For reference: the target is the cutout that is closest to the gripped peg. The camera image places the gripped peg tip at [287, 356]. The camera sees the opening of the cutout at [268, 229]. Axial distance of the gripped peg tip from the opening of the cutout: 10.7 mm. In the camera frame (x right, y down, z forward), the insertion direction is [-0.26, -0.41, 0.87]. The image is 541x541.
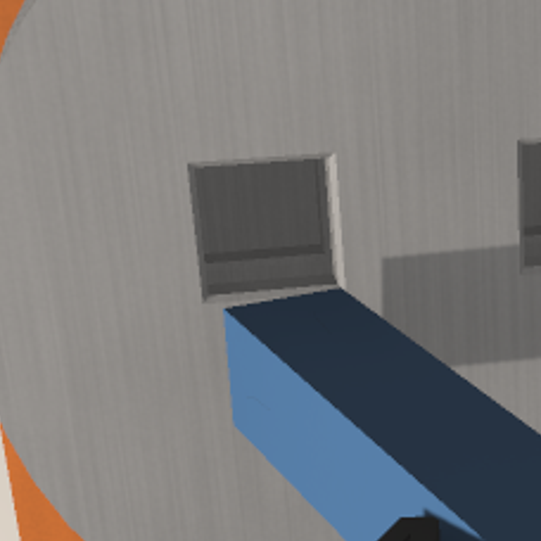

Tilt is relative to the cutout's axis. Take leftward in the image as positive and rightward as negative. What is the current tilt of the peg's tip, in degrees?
15°
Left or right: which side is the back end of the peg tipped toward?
Right
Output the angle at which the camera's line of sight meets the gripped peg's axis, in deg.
30
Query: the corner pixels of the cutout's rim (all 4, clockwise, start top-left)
[194, 168], [329, 159], [338, 285], [208, 297]
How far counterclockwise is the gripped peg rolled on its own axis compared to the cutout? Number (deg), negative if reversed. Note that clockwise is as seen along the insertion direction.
-1
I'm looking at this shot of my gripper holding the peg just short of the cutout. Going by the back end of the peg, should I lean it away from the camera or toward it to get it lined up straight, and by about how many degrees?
Toward the camera, 5°
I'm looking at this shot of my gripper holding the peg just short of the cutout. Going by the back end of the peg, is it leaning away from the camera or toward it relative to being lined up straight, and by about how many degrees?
Away from the camera, 5°
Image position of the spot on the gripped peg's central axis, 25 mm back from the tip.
[365, 424]
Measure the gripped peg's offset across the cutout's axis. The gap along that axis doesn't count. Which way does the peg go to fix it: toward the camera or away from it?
Toward the camera, 14.1 mm.
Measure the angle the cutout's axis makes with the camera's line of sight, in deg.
16
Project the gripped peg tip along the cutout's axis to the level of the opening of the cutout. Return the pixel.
[279, 329]
